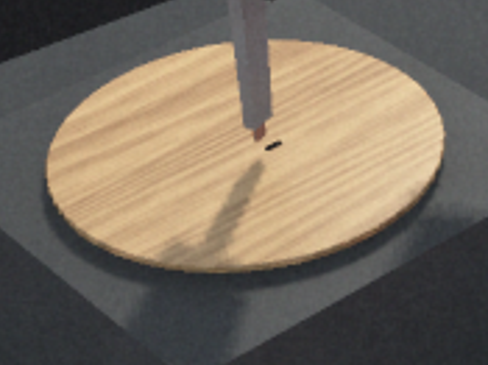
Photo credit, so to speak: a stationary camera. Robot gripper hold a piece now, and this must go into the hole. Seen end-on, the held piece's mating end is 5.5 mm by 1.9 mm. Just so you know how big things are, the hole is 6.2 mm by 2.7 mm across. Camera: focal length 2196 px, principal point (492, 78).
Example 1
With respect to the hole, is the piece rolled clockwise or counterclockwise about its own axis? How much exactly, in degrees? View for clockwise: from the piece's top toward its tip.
Hard to tell from this view: probably between 22 degrees clockwise and 42 degrees counterclockwise. A closer look or another angle would help.

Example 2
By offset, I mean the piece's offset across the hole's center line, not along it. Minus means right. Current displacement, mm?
3.9 mm

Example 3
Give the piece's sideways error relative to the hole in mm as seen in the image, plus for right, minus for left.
-3.9 mm

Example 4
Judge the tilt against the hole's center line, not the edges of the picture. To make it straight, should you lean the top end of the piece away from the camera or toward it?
toward

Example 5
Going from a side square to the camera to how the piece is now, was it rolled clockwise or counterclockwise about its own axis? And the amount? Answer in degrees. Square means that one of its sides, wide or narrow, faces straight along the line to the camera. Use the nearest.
Unclear from this view: probably between 50 degrees clockwise and 15 degrees counterclockwise. A closer look or another angle would help.

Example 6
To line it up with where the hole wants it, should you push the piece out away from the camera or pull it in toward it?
Push out

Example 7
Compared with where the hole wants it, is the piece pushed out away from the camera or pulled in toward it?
Pulled in
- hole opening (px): (273, 145)
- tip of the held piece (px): (259, 137)
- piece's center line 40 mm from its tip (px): (248, 21)
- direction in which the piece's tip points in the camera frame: [0.03, 0.87, 0.49]
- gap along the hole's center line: 0.0059 m
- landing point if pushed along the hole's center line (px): (261, 153)
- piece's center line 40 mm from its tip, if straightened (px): (247, 25)
